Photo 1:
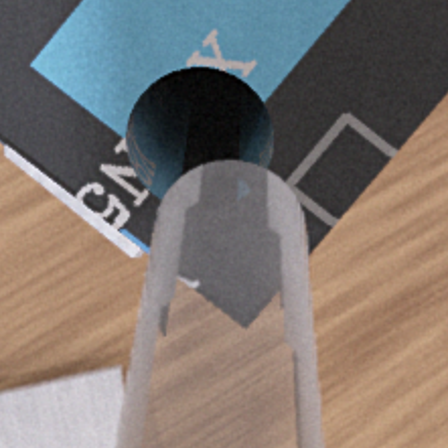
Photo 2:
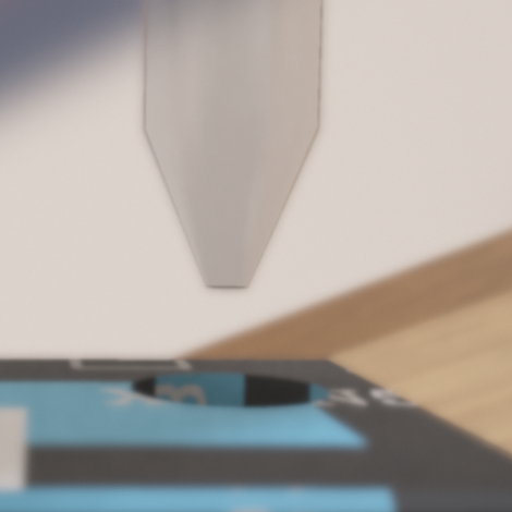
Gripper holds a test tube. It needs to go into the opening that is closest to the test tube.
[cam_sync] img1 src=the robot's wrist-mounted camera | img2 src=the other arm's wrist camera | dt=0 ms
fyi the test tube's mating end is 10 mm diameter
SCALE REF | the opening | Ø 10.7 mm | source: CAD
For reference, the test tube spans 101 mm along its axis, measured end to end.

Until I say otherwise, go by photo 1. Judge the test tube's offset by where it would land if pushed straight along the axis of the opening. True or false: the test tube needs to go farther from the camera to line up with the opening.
False
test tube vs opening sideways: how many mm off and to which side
2.6 mm, right
